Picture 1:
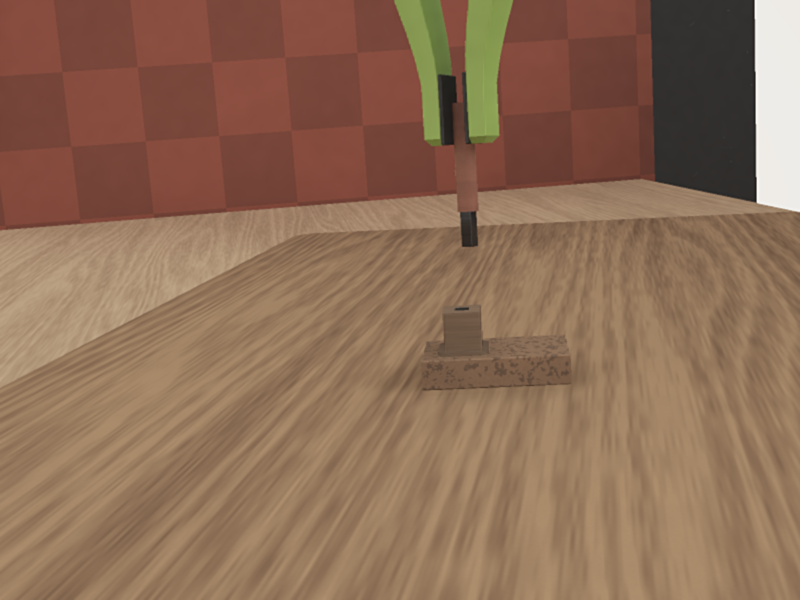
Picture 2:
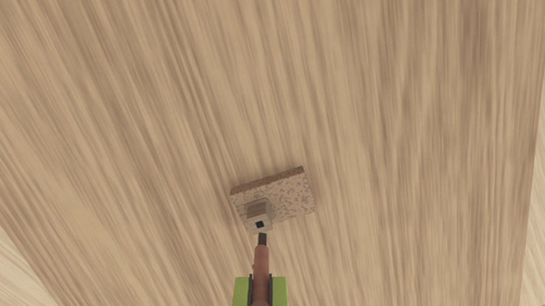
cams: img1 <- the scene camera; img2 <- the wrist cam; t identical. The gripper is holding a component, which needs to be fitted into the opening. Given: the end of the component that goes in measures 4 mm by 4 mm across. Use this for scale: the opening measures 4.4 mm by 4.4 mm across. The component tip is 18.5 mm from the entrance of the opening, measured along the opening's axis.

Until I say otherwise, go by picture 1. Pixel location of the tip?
(470, 246)

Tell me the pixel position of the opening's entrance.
(461, 308)

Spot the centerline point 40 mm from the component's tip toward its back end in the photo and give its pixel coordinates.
(463, 116)

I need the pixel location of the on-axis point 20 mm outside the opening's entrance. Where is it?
(458, 244)

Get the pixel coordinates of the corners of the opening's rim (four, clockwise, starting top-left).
(454, 307), (469, 307), (468, 310), (454, 310)

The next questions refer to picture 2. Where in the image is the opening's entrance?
(259, 224)

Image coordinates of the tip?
(262, 236)

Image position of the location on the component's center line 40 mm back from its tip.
(260, 298)

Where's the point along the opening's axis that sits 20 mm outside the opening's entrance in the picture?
(259, 248)

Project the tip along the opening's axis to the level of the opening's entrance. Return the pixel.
(262, 214)

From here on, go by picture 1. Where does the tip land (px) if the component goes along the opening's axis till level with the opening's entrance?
(473, 304)

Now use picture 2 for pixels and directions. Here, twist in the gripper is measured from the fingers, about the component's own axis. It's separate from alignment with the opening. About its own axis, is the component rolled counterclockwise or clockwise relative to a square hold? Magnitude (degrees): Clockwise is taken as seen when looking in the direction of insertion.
Unclear from this view: somewhere between 17° clockwise and 22° counterclockwise. I'd look again from closer, or from another side.

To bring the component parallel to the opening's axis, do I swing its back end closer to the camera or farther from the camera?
farther

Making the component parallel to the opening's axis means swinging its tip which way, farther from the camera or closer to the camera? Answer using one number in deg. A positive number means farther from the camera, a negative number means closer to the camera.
-3

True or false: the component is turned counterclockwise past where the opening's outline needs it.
False

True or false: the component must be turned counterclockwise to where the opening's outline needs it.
True

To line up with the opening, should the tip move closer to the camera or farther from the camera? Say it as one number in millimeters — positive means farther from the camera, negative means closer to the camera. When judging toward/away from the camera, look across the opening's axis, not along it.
6.7

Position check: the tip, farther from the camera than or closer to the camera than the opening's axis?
closer

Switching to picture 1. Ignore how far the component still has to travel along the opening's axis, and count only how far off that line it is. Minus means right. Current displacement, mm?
-3.7 mm

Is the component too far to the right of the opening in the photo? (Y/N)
Y

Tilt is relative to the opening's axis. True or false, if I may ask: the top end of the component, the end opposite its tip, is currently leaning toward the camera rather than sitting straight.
False

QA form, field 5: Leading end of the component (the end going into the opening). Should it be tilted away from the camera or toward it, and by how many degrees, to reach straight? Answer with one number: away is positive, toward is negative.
4°
